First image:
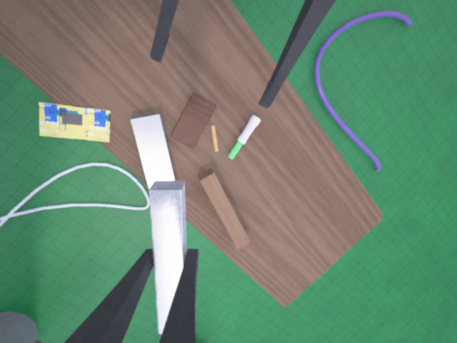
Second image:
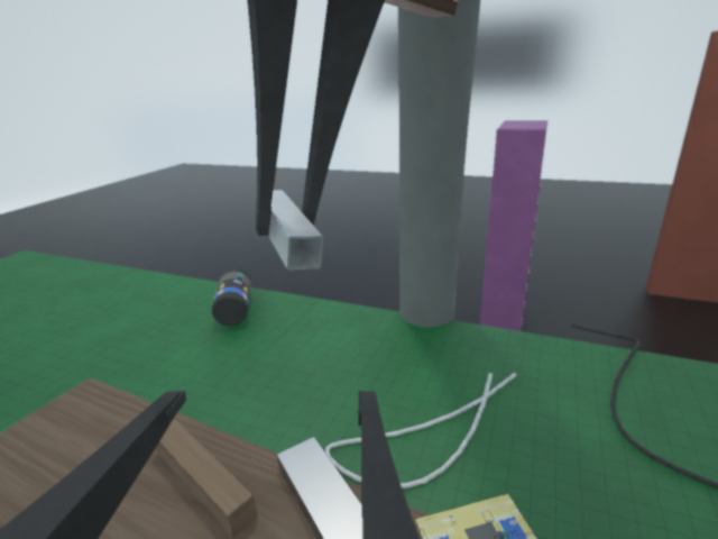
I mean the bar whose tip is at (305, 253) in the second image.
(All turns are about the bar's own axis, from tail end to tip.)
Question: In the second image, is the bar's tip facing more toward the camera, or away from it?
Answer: Toward
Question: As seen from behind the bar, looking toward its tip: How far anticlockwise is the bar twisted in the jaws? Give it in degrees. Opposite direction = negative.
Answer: -4
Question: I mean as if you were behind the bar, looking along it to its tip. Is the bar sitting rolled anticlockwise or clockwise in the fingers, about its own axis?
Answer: Clockwise
